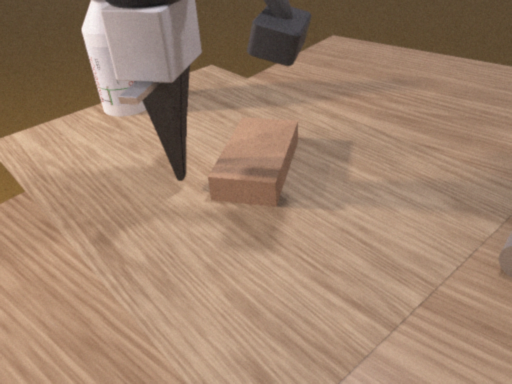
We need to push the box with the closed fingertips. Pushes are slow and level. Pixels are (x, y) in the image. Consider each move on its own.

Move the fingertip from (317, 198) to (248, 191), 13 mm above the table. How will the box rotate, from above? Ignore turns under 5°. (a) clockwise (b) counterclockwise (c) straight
a

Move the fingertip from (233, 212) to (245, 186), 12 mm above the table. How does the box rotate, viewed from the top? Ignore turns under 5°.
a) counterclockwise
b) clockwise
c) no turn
c

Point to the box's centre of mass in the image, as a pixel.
(257, 157)

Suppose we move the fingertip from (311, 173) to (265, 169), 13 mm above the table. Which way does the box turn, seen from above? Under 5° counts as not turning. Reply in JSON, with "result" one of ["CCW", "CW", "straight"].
{"result": "CW"}

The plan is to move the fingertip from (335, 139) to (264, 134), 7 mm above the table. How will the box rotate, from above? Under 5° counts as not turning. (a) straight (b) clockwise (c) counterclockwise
c

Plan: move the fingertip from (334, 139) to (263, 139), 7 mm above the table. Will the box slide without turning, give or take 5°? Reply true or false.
false

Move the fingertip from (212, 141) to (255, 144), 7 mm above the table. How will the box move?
It slides, and turns clockwise by about 15° (seen from above).

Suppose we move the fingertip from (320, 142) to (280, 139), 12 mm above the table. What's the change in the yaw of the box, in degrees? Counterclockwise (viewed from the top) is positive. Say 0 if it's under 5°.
13
